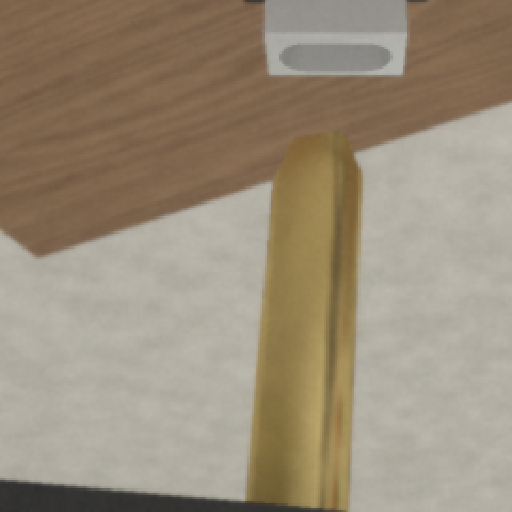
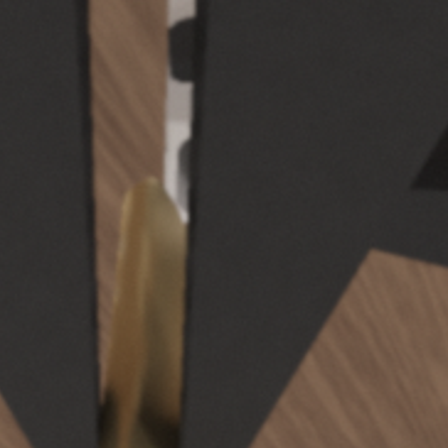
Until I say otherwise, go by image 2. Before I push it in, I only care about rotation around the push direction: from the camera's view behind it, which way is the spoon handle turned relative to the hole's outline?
Counterclockwise

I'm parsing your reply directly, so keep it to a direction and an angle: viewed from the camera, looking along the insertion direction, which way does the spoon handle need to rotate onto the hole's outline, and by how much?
clockwise 32.0°

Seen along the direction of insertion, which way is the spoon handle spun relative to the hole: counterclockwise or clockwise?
It's spun counterclockwise.

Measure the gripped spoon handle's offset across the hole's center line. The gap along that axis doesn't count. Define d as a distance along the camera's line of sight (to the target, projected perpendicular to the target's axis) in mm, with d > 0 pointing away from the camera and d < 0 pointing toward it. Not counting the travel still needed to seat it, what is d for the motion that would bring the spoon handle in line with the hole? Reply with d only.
1.6

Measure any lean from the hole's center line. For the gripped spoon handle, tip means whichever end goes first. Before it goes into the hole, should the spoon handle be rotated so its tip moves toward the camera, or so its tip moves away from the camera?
It should be rotated so its tip moves toward the camera.

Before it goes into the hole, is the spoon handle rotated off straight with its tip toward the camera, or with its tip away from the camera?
It's rotated with its tip away from the camera.

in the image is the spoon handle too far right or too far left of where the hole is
too far left
